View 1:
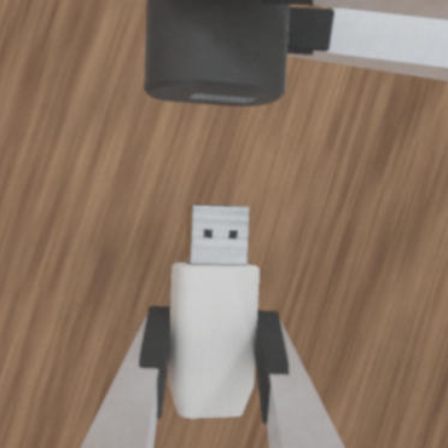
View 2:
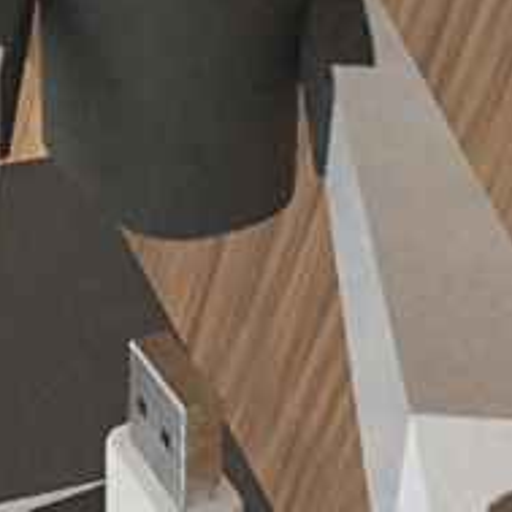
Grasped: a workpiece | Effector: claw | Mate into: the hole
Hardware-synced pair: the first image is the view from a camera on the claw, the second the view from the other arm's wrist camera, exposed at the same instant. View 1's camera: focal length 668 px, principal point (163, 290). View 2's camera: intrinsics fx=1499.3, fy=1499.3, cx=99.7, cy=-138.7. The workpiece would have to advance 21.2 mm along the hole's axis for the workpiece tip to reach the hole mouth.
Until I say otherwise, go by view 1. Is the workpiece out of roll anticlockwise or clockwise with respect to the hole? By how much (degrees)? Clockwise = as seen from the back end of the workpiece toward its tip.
0°
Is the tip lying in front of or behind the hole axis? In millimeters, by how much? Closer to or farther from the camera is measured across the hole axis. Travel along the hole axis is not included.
0.0 mm
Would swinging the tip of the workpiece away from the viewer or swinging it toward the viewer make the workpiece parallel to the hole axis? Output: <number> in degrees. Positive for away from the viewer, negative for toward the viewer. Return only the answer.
0
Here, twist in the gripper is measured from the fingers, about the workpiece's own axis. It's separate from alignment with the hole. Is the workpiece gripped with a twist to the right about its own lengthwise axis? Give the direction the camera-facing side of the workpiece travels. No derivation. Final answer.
yes
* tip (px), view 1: (218, 205)
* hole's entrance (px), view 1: (222, 98)
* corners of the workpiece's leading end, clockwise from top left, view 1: (186, 204), (193, 204), (250, 206), (242, 206)
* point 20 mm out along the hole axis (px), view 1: (218, 199)
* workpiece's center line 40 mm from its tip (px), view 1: (210, 398)
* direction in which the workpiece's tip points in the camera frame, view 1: [0.03, -0.99, -0.10]
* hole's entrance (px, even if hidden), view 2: (177, 176)
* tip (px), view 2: (175, 367)
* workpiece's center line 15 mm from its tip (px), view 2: (173, 493)
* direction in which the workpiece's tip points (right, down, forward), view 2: [0.00, -0.95, -0.31]
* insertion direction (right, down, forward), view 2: [0.00, -0.95, -0.31]
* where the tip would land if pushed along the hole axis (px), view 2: (177, 176)
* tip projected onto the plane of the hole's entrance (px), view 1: (222, 98)
